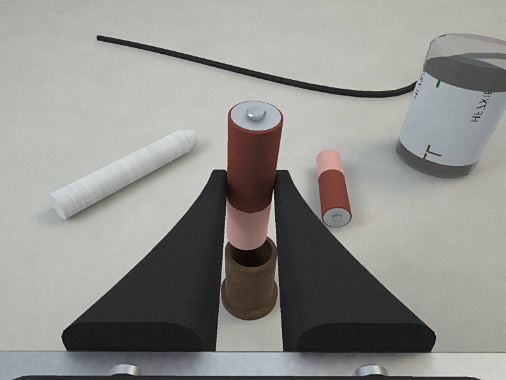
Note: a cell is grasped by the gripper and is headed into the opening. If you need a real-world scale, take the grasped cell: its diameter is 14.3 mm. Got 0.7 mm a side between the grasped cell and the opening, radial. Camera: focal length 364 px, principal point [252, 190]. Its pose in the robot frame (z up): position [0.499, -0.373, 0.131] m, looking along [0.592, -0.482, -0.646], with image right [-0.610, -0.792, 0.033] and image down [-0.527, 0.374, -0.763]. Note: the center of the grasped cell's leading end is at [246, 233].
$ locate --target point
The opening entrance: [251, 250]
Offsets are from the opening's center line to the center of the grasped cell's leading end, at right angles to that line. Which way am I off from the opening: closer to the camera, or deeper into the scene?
Deeper into the scene.
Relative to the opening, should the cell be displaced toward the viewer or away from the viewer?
Toward the viewer
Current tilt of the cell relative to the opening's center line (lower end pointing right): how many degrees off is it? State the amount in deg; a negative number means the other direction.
-2
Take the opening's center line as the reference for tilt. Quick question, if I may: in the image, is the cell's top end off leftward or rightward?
It is off 2° rightward.
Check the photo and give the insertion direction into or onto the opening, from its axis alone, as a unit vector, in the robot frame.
[0.00, 0.00, -1.00]
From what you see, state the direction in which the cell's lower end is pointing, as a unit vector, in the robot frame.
[0.10, -0.04, -0.99]
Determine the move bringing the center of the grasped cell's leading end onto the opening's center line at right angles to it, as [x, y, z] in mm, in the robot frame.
[-2.0, -0.8, 0.0]
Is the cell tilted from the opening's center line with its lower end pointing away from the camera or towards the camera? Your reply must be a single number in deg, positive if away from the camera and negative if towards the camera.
6
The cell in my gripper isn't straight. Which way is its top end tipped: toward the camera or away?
Toward the camera.
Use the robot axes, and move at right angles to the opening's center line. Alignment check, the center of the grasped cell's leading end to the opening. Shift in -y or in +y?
-y
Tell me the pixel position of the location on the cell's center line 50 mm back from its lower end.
[255, 115]
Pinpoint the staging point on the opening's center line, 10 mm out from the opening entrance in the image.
[252, 231]
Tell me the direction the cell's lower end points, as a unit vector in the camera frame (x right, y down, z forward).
[-0.06, 0.69, 0.72]
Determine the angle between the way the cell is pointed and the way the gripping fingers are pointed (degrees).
79°
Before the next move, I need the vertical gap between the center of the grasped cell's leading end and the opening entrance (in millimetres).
7.5 mm
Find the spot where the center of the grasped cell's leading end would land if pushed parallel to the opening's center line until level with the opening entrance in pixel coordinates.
[246, 247]
